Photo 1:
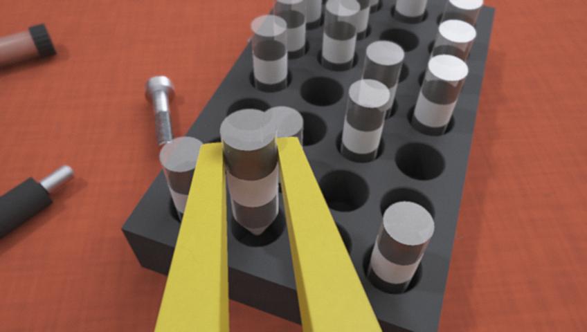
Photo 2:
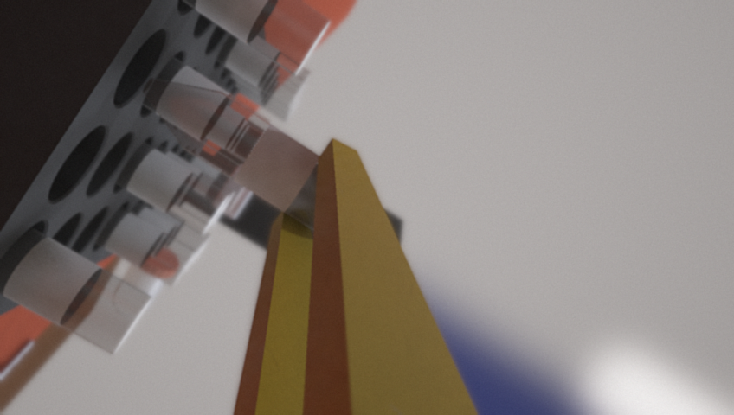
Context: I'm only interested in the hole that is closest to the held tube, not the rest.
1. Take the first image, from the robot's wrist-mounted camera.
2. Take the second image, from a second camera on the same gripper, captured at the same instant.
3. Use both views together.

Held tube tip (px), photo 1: (257, 230)
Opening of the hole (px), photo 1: (257, 222)
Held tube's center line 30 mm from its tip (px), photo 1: (250, 156)
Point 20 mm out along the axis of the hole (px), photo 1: (253, 178)
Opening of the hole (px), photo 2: (142, 68)
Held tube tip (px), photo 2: (147, 85)
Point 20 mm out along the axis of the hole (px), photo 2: (246, 136)
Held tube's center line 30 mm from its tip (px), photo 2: (306, 187)
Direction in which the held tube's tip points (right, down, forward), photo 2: [-0.83, -0.53, -0.18]
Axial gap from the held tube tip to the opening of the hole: 0.3 cm
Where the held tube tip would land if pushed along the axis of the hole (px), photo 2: (130, 74)
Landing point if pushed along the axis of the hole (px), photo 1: (257, 236)
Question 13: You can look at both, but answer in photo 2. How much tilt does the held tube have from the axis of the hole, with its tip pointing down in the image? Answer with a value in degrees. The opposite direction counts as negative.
0
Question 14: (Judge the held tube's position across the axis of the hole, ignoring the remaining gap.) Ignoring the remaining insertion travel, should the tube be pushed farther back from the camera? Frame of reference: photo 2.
Yes.
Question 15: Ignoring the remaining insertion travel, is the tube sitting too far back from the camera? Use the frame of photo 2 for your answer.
No.
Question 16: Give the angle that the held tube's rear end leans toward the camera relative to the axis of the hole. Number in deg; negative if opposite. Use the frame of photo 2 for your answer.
-1
